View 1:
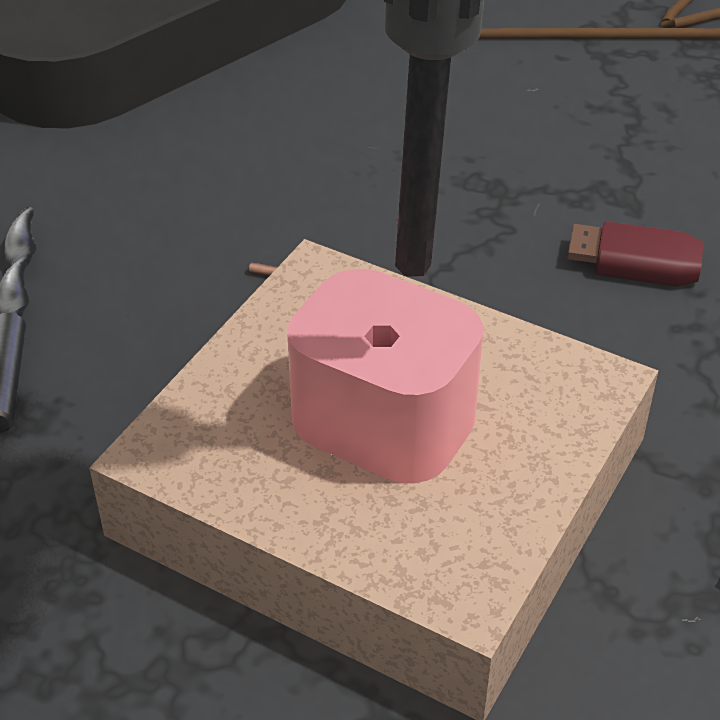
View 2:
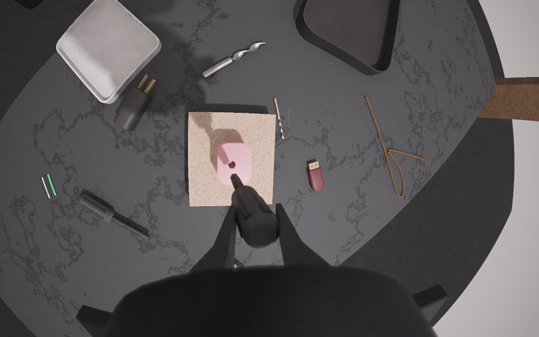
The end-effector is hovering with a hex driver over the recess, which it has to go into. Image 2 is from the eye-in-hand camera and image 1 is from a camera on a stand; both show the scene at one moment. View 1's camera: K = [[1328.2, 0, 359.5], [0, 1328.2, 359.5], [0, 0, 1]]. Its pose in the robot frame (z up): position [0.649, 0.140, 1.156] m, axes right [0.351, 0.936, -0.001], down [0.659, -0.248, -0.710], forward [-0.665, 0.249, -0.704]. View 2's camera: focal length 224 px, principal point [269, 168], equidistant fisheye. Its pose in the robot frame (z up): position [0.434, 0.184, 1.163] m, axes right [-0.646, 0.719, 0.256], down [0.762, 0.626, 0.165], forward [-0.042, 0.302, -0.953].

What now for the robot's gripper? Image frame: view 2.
Turn the hex driver 3.9° clockwise, as seen from its tail end. Shift the hex driver 1 mm to the right and 7 mm toward the top of the picture. Then guide it straight in.
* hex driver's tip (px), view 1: [412, 267]
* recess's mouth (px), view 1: [382, 336]
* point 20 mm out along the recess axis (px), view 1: [383, 269]
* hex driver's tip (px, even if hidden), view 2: [234, 177]
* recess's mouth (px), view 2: [232, 164]
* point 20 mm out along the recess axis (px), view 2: [234, 168]
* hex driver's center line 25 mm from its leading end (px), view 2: [237, 184]
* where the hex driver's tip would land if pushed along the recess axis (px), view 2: [231, 172]
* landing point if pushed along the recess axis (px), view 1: [410, 348]
